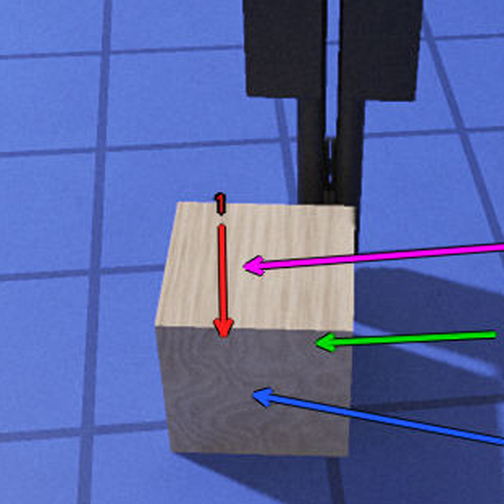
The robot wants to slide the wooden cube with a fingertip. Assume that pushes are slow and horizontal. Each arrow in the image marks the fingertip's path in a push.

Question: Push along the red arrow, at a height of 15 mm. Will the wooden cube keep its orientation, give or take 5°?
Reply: No.
